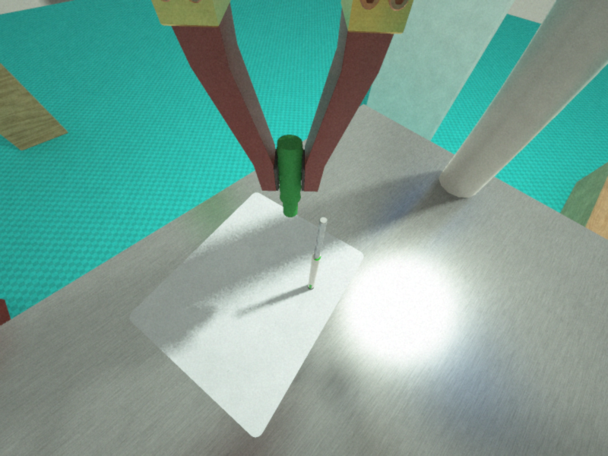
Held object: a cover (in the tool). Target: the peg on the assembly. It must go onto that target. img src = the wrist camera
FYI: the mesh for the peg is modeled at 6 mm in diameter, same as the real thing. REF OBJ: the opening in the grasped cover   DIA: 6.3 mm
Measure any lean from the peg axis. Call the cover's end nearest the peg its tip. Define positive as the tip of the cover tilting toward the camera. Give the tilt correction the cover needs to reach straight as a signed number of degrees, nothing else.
-3
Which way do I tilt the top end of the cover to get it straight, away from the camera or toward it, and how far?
Toward the camera, 3 degrees
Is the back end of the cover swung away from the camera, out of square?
Yes
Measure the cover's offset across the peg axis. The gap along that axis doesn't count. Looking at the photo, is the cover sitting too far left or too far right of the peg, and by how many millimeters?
Too far left, 25 mm
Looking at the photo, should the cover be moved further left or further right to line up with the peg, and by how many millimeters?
Further right, 25 mm
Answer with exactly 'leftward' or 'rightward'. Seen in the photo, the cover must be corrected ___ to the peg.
rightward
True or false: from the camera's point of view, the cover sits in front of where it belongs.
False
